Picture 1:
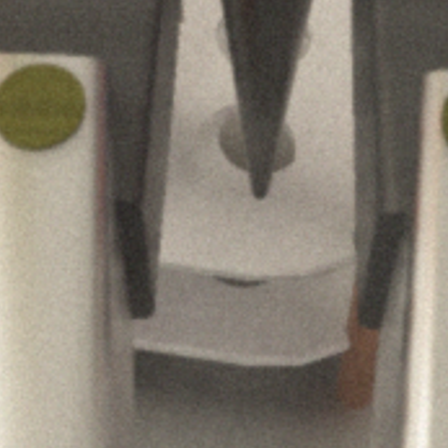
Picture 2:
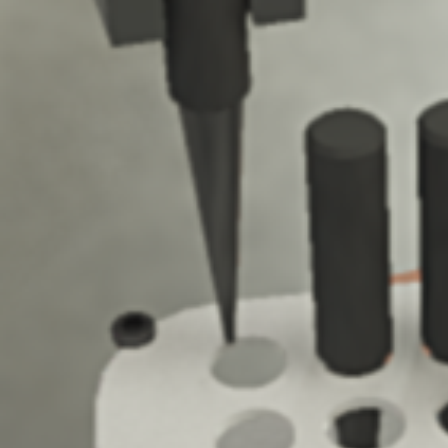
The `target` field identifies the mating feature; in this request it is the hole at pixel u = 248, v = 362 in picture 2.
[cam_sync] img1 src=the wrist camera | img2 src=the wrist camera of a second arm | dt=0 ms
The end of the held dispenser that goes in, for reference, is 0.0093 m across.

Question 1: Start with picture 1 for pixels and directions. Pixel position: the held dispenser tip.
(260, 191)
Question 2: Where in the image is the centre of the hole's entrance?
(245, 148)
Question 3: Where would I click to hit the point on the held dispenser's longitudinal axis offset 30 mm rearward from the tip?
(265, 35)
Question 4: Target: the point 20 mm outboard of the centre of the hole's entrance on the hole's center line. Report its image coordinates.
(246, 48)
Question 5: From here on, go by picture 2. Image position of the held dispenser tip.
(230, 340)
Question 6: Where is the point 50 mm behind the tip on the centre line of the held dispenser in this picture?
(206, 51)
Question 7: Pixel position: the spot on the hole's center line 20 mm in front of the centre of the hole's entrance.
(240, 252)
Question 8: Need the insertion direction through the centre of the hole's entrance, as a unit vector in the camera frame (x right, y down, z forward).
[-0.01, 0.86, 0.51]
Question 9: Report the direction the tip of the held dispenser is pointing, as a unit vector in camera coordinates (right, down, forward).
[-0.01, 0.86, 0.51]
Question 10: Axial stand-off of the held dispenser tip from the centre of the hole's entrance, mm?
0.2 mm
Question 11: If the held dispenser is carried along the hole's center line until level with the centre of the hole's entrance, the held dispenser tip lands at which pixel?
(230, 341)
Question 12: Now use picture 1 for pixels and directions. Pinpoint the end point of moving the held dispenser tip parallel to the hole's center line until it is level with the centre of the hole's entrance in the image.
(260, 192)
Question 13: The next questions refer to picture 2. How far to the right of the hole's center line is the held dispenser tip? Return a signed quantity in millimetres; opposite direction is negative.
-2.4
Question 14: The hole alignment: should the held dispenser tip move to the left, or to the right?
Right
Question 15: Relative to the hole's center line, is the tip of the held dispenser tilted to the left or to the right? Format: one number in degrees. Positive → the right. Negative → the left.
0.0
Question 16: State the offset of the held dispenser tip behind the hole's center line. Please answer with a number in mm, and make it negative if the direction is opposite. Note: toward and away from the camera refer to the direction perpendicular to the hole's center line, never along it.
+4.9
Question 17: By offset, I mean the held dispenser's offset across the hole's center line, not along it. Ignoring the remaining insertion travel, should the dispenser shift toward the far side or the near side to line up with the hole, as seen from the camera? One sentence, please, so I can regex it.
It should shift toward the near side.
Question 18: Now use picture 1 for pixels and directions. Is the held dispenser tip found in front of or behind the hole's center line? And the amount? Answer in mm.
In front, 5.2 mm
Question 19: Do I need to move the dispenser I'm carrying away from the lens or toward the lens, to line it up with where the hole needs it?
I need to move it away from the lens.
